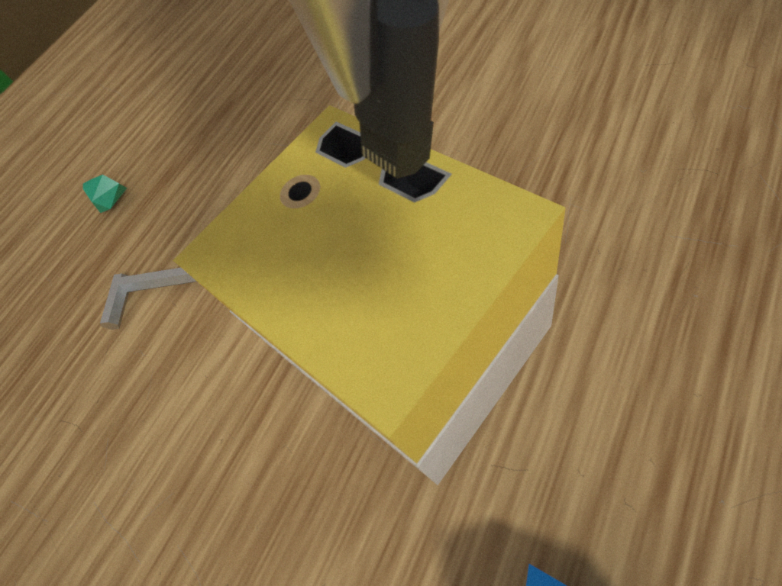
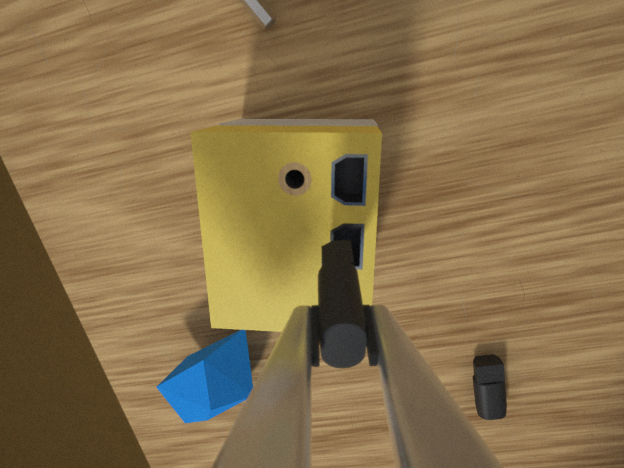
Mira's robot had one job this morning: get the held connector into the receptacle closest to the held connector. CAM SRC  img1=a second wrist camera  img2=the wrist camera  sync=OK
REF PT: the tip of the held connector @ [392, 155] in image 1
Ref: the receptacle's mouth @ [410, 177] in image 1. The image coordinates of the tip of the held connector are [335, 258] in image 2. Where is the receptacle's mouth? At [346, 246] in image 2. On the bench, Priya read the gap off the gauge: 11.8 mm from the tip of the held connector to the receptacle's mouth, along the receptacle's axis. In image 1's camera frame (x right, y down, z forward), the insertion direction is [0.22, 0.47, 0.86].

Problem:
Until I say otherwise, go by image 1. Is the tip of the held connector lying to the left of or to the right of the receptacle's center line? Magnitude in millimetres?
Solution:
3 mm left

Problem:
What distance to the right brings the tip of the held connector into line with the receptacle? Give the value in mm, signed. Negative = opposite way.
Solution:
+3

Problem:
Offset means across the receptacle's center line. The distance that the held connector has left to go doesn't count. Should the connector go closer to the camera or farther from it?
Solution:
Farther

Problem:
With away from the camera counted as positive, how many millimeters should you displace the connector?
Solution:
2 mm

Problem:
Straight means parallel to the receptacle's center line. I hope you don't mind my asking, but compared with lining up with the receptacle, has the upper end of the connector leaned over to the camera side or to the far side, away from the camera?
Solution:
Camera side

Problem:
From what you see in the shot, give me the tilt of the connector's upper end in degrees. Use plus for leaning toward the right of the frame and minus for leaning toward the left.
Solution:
12°

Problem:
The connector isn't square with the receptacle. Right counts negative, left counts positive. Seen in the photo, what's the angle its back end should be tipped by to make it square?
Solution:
12°

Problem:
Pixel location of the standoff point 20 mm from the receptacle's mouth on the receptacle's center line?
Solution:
[394, 119]

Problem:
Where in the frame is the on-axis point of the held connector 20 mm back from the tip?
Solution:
[392, 89]

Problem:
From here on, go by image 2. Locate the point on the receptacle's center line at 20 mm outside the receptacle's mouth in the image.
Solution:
[346, 269]

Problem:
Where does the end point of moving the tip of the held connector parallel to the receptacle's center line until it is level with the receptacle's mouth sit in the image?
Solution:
[336, 246]

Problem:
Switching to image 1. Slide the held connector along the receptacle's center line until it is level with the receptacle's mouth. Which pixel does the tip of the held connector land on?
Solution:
[401, 187]

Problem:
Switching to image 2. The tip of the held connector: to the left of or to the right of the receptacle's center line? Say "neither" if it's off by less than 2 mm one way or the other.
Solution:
Left

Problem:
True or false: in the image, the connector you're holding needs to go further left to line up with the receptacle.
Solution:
False
